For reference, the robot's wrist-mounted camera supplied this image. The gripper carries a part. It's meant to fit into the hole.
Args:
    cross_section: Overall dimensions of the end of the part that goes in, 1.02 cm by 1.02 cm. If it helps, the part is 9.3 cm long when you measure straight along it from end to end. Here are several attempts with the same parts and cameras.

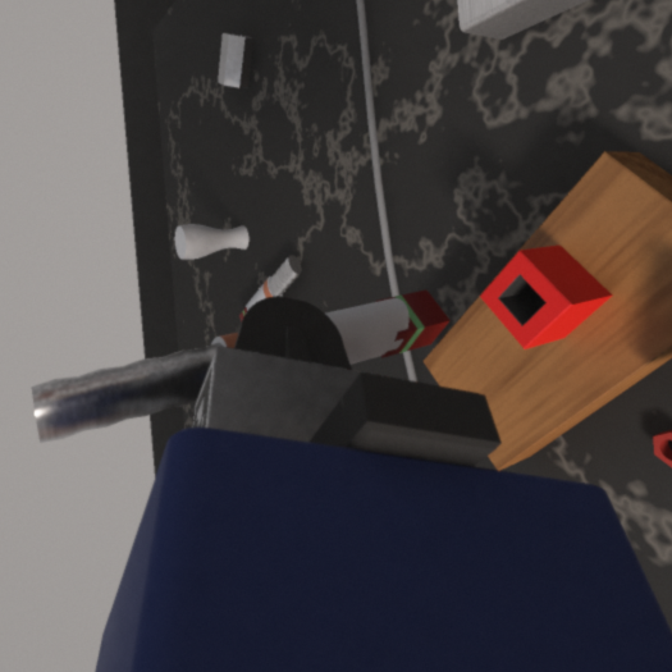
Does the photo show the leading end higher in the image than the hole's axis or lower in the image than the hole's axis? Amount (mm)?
1 mm higher

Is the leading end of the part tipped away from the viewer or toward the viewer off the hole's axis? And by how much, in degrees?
3° toward

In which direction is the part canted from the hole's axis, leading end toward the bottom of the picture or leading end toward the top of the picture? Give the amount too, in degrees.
2° up
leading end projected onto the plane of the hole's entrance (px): [523, 297]

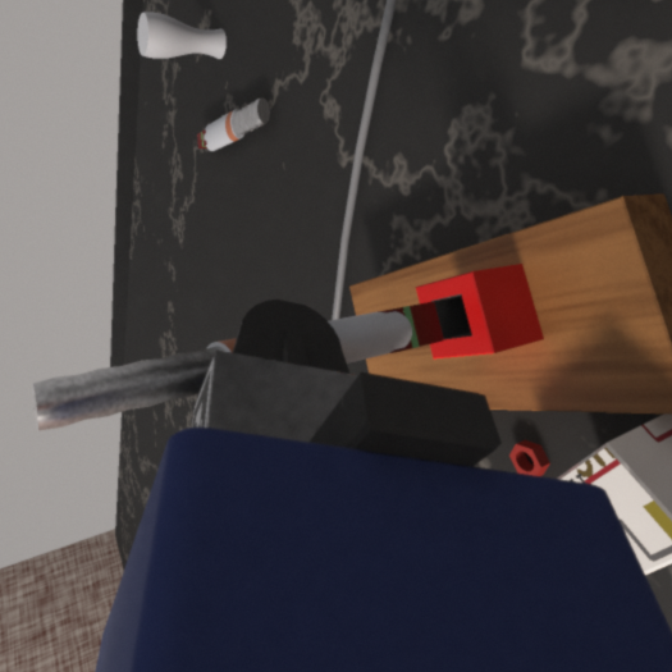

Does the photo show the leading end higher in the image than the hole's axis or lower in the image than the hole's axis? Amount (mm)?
0 mm

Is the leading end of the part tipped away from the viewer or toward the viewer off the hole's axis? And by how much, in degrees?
0°

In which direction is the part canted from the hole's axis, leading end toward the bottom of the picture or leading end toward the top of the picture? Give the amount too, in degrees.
0°
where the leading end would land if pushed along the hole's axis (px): [451, 317]

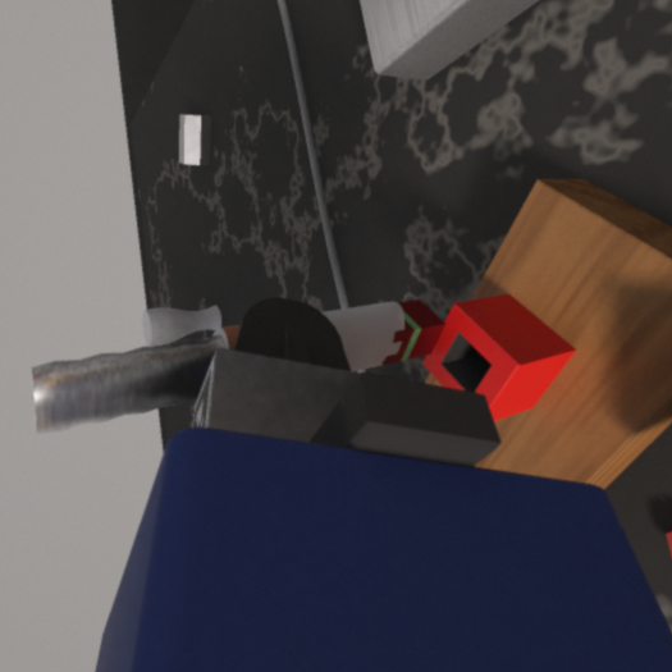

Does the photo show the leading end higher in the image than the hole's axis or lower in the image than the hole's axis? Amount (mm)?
11 mm higher

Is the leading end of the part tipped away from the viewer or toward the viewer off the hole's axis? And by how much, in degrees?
1° away

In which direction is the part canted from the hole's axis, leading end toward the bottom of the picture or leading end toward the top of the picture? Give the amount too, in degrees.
0°
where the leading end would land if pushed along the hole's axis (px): [428, 325]

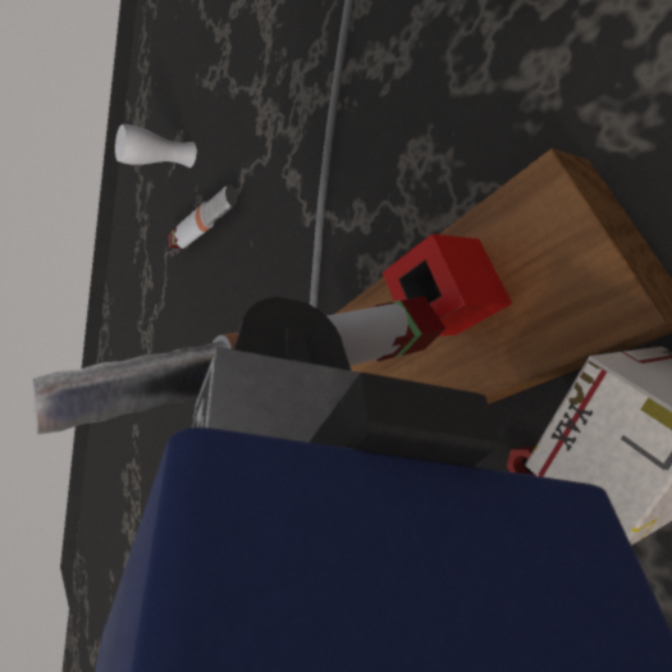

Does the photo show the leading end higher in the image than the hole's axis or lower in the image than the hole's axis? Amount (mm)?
10 mm lower

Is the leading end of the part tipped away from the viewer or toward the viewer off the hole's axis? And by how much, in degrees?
4° toward

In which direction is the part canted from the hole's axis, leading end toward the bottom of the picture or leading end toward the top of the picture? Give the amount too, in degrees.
7° up
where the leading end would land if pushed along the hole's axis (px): [433, 322]

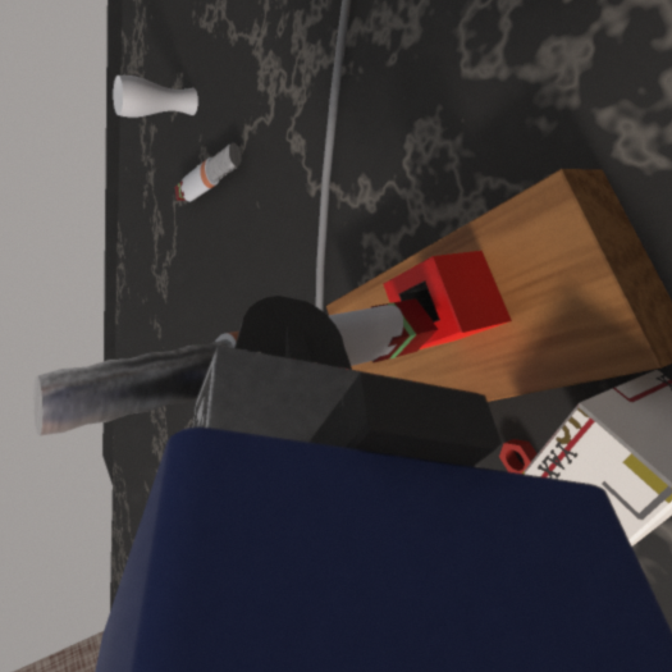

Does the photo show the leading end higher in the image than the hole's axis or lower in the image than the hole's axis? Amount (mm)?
5 mm lower

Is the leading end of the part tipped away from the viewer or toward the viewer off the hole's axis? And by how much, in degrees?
2° away

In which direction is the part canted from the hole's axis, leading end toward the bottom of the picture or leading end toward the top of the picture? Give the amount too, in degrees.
0°
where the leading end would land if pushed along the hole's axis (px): [426, 323]

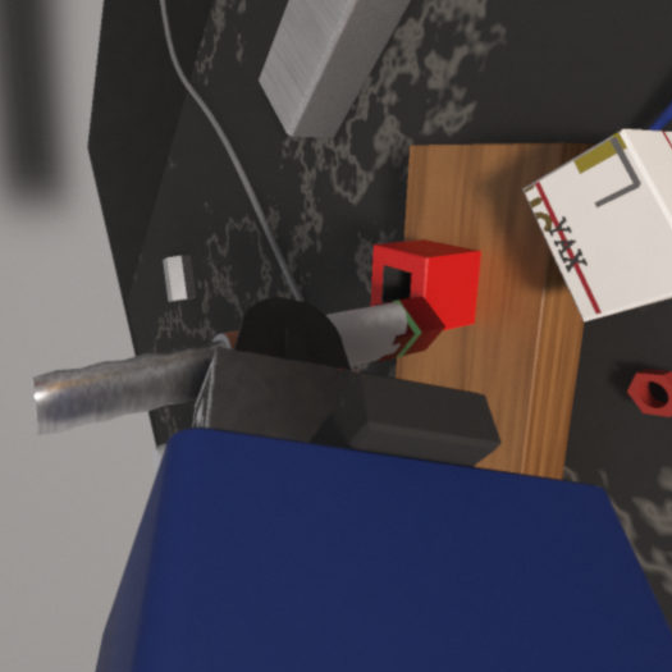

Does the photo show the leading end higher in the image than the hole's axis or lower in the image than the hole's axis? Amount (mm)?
11 mm lower

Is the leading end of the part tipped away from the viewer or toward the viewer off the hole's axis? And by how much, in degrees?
0°

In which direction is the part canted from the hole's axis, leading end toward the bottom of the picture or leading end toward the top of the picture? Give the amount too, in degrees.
0°
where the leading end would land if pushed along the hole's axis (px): [425, 322]

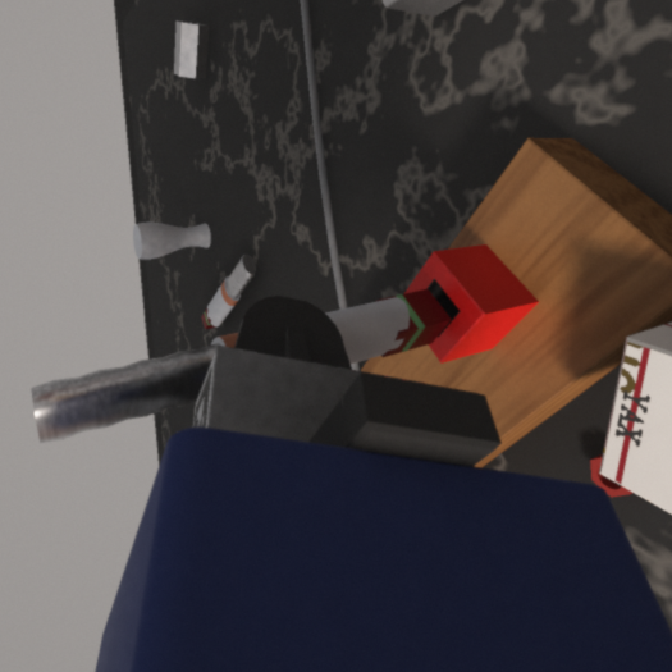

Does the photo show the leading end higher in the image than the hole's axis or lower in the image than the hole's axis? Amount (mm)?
2 mm lower

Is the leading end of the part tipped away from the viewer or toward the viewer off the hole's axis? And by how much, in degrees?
3° toward

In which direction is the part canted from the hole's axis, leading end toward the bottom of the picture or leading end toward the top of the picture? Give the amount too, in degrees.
1° up
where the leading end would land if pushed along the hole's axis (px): [440, 313]

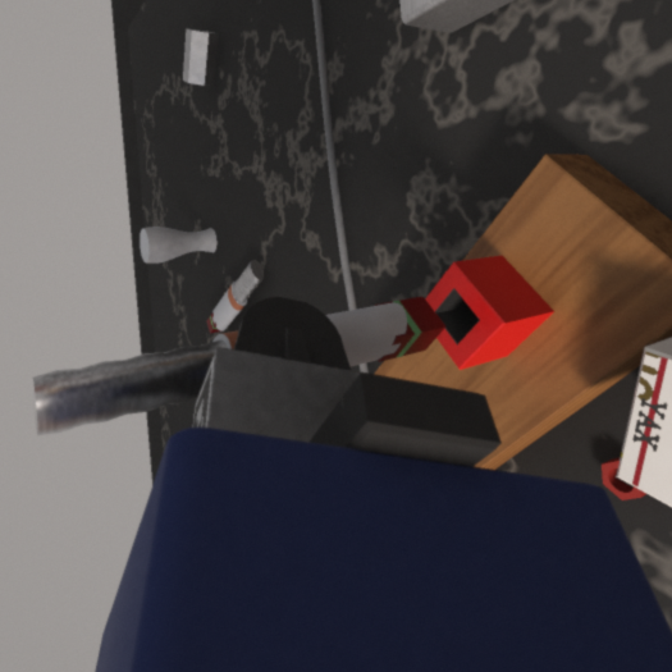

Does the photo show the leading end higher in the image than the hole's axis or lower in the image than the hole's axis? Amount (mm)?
0 mm

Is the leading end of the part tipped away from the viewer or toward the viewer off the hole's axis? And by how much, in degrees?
0°

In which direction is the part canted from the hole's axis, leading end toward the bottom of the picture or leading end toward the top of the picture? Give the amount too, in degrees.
0°
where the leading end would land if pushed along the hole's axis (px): [455, 316]
